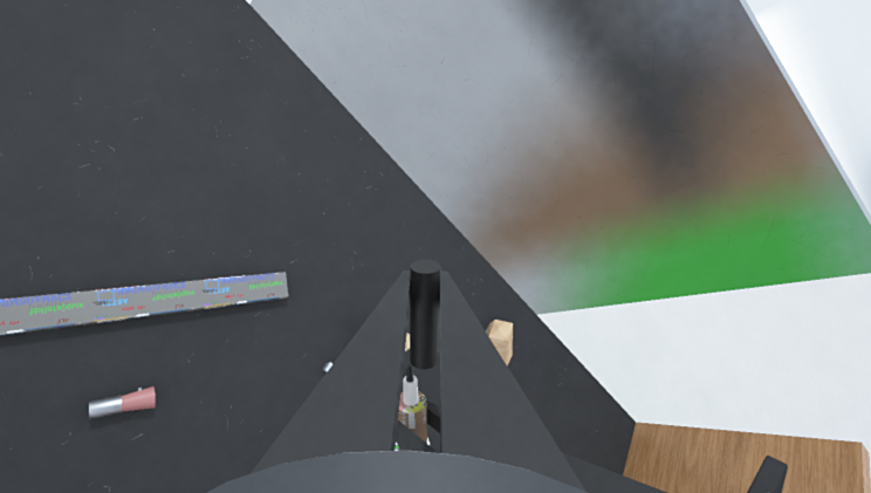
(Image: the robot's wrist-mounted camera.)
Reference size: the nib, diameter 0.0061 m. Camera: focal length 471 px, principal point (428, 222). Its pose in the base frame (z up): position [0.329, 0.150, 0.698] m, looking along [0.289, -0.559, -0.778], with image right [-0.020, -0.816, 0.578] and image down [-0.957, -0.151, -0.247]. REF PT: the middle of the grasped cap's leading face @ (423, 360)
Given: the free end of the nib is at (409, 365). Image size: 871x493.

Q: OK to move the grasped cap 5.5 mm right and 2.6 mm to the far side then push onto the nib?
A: Not yet. That move goes the wrong way. Swing the grasped cap's back end 2° to the near side, pivoting on its leading end. Move the grasped cap 5.5 mm left and 2.6 mm to the far side. Then guide it straight on.
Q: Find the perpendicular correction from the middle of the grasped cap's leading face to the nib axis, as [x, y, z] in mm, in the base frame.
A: [1.6, 3.5, -4.8]
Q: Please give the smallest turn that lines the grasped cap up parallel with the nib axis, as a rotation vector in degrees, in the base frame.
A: [-1, -1, 3]
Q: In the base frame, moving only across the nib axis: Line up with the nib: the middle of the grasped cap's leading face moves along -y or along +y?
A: +y
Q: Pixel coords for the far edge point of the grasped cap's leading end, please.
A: (423, 351)
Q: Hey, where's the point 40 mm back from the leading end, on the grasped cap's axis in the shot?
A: (425, 266)
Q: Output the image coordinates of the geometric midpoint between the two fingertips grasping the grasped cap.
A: (425, 279)
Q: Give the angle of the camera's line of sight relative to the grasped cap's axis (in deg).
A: 52°
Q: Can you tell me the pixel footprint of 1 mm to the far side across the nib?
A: 1.8
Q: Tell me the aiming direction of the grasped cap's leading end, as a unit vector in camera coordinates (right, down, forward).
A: [-0.02, 0.93, 0.37]
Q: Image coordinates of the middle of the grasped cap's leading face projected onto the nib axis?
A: (409, 356)
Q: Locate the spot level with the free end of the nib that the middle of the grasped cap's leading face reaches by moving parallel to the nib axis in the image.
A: (424, 369)
